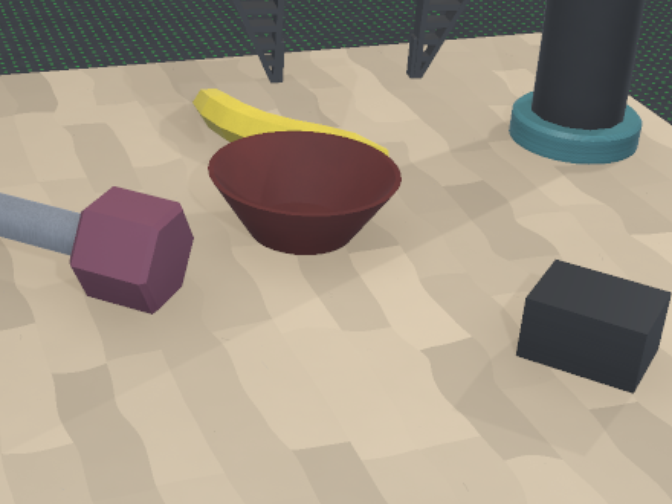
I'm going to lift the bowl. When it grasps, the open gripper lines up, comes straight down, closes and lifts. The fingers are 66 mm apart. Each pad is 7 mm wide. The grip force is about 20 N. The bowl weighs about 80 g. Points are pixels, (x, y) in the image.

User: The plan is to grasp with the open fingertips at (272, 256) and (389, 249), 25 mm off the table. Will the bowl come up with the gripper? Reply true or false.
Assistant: false
